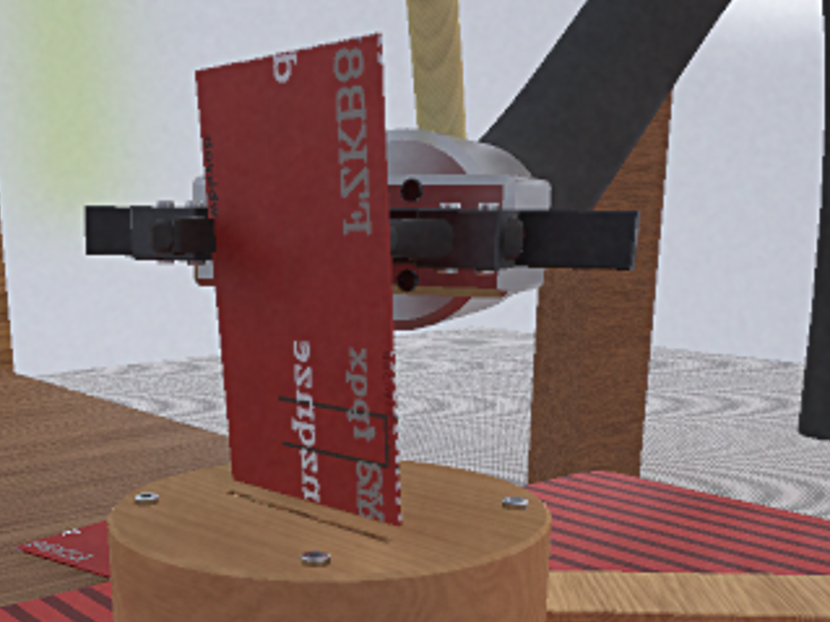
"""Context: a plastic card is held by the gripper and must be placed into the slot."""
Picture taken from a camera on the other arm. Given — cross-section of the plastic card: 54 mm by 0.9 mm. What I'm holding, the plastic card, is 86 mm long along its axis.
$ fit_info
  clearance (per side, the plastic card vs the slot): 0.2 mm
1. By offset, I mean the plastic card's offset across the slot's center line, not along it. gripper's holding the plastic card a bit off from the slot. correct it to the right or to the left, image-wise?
to the left
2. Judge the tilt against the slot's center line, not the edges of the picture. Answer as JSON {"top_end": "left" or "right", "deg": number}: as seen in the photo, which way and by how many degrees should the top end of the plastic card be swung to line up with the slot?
{"top_end": "right", "deg": 3}
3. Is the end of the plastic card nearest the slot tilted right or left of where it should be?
right
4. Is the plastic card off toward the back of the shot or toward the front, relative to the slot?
Toward the front
